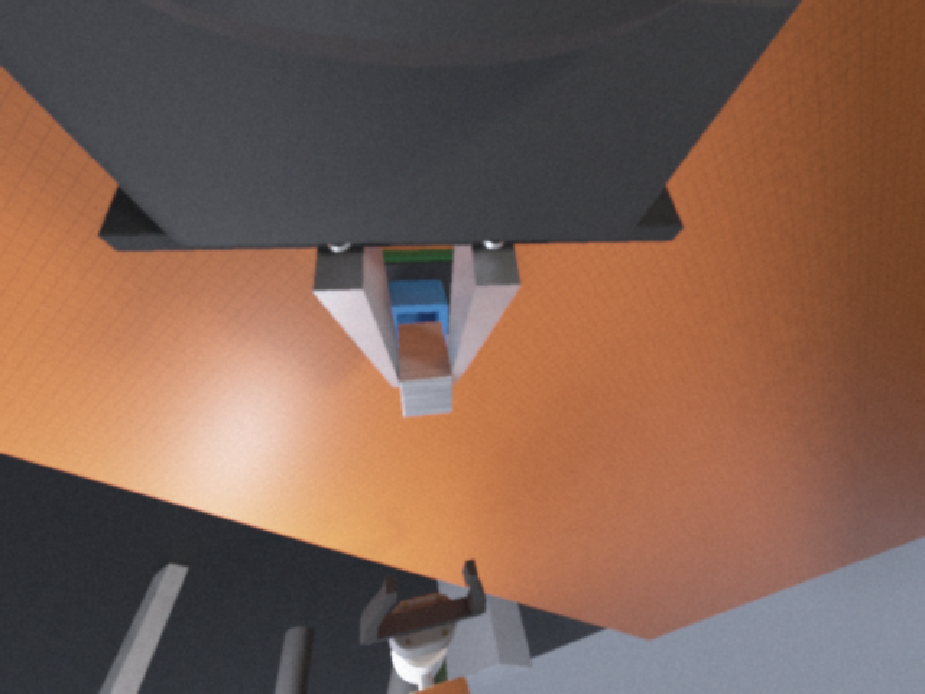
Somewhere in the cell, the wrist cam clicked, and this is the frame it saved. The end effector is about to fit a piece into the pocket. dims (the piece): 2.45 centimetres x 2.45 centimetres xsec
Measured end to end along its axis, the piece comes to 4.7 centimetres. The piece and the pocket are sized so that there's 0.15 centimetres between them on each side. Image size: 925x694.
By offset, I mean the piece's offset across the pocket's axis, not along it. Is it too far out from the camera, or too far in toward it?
Too far in toward the camera, 11 mm.
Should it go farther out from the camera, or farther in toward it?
Farther out from the camera, 11 mm.
